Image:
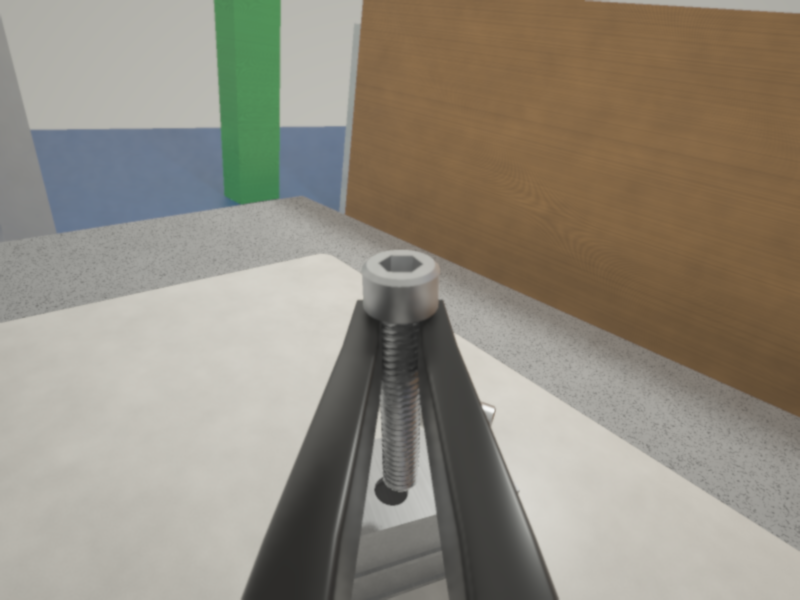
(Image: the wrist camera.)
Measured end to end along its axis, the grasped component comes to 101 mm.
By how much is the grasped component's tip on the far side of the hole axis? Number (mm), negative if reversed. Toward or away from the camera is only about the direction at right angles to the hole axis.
-8.6
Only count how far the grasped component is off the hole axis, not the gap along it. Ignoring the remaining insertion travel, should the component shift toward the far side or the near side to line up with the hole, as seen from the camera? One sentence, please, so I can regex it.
It should shift toward the far side.
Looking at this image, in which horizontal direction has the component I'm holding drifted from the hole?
To the right.
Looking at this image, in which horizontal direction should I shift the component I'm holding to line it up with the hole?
To the left.
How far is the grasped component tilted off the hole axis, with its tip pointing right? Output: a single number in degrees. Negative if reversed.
+8
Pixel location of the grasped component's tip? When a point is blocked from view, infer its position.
[400, 476]
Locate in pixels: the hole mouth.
[391, 490]
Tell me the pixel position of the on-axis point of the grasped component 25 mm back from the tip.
[400, 435]
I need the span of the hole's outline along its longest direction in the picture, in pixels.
35
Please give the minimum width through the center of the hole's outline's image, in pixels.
30
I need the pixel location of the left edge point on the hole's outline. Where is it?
[374, 486]
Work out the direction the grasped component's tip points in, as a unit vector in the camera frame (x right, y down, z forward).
[0.00, 0.87, 0.50]
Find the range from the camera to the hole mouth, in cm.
22.4 cm
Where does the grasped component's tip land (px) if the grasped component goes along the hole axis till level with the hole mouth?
[393, 507]
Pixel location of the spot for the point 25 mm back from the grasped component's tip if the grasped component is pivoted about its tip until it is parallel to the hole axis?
[409, 435]
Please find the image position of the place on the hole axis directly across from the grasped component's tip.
[397, 459]
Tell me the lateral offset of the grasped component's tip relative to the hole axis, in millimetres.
9.0
